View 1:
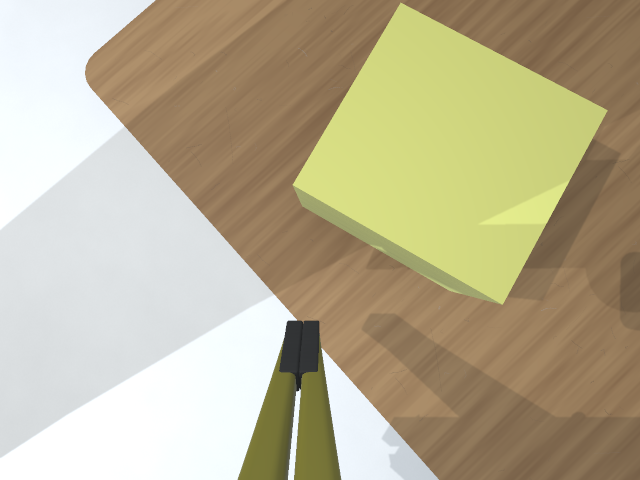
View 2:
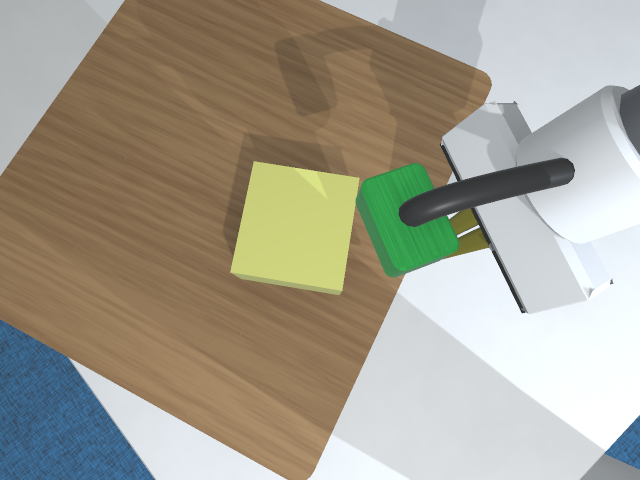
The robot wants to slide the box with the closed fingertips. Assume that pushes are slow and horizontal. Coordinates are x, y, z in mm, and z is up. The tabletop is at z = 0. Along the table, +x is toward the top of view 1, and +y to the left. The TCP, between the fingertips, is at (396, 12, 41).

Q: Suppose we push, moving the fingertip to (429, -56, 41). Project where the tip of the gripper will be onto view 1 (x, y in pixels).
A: (460, 252)

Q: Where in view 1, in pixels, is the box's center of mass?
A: (428, 166)

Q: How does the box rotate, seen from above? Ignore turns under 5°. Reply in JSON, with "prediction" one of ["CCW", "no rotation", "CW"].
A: {"prediction": "CCW"}

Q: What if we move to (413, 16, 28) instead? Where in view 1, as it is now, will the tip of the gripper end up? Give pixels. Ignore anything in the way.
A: (298, 287)

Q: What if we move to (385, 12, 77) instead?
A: (294, 395)

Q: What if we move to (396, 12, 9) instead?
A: (308, 315)

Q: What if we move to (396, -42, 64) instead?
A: (453, 346)

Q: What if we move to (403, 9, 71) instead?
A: (306, 332)

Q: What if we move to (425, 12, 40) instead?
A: (304, 262)

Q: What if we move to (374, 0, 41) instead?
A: (333, 381)

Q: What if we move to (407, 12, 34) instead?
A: (304, 301)
